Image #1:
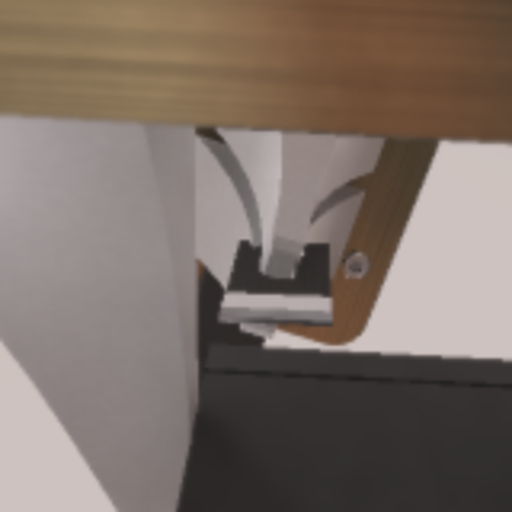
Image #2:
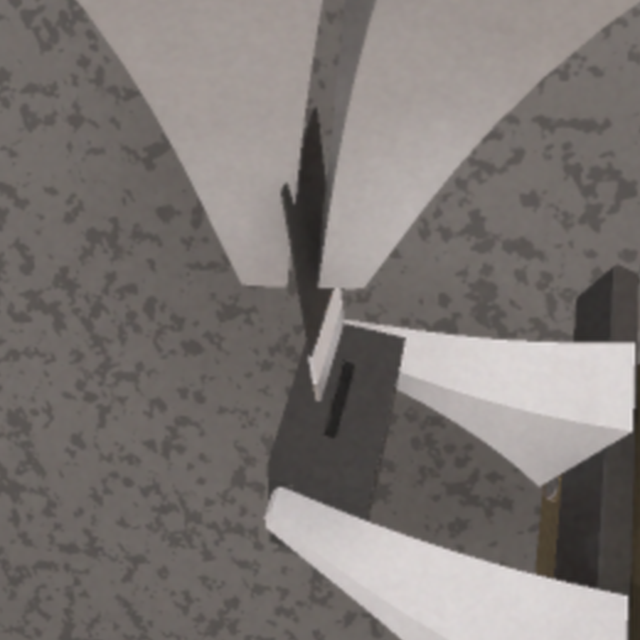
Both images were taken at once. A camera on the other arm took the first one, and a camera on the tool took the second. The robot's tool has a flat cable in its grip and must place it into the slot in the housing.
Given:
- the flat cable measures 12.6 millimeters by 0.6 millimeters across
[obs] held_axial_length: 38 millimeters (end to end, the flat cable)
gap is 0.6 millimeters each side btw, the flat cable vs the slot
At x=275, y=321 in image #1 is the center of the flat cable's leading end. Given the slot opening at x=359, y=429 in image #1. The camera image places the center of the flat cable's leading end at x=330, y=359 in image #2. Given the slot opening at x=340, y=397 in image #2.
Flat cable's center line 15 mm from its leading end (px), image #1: x=279, y=286
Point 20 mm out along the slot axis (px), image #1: x=355, y=339
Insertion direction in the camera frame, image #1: [-0.01, 0.51, -0.86]
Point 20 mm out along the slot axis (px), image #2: x=346, y=326
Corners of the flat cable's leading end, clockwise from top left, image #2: x=339, y=321, x=344, y=322, x=320, y=401, x=316, y=400
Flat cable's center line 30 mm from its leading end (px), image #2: x=307, y=203
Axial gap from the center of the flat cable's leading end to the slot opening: 24.5 mm
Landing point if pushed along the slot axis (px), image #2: x=324, y=445
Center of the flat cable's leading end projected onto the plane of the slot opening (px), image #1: x=265, y=428

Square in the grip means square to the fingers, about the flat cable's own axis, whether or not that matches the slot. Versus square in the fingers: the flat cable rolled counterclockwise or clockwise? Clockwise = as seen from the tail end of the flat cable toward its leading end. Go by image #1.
Clockwise

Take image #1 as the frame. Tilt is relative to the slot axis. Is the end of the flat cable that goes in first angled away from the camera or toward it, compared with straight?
toward

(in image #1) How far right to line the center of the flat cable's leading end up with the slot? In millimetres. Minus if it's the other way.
8.7

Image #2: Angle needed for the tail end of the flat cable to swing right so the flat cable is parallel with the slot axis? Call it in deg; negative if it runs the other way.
7

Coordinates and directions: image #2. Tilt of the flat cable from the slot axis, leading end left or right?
Right
